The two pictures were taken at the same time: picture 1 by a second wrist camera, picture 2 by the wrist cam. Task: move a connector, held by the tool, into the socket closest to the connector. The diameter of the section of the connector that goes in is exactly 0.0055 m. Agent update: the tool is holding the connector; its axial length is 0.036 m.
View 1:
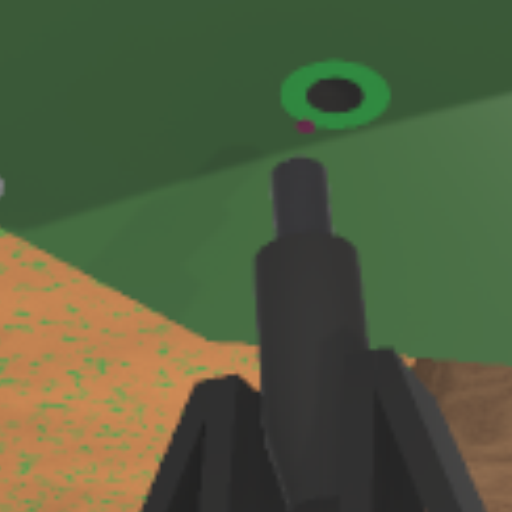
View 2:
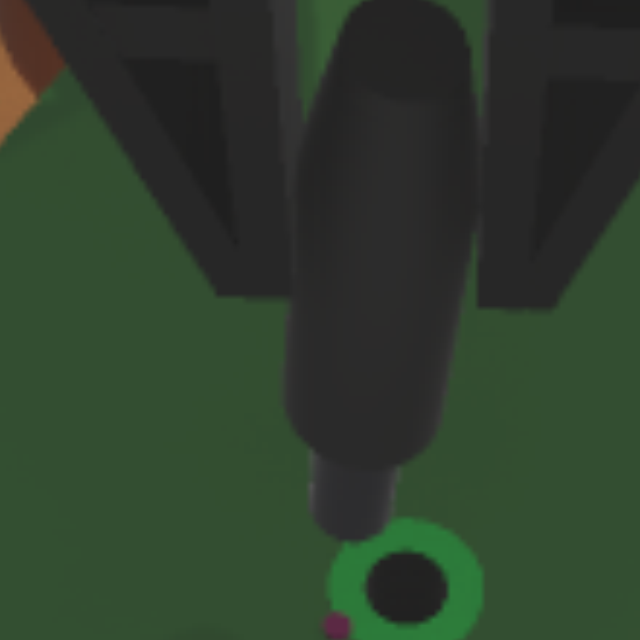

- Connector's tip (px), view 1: [298, 168]
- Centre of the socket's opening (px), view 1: [335, 95]
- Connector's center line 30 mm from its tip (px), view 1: [322, 447]
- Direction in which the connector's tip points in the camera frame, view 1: [-0.10, -0.93, 0.37]
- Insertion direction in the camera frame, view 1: [0.00, -0.94, 0.34]
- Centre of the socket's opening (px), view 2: [406, 588]
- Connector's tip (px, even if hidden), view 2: [349, 513]
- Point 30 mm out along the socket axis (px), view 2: [408, 258]
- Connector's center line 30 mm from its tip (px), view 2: [393, 144]
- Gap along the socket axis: 8.0 mm
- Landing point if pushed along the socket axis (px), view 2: [352, 586]
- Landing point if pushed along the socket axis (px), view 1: [300, 104]
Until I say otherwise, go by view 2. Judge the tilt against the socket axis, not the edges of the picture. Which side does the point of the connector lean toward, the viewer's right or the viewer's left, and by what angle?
The viewer's left, 6°
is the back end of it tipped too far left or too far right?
right
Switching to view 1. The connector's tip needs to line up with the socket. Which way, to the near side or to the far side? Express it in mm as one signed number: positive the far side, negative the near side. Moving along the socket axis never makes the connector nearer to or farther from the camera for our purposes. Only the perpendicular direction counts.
-1.6
